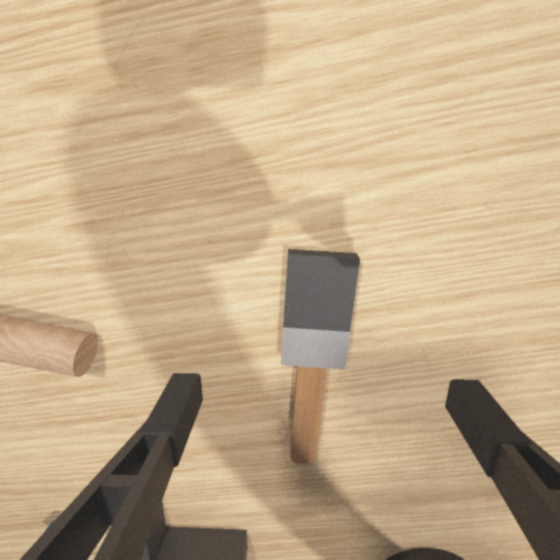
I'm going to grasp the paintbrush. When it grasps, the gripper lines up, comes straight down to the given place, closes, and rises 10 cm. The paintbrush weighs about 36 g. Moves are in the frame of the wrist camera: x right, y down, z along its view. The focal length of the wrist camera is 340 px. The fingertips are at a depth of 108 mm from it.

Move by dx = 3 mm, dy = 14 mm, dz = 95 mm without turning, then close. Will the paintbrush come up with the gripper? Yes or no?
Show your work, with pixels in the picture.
Open fingertips: [243, 361] and [373, 364]
Their height above the table: 19 mm
Way in: clear.
Between the pads: nothing. They close 6 mm short of it.
Answer: No
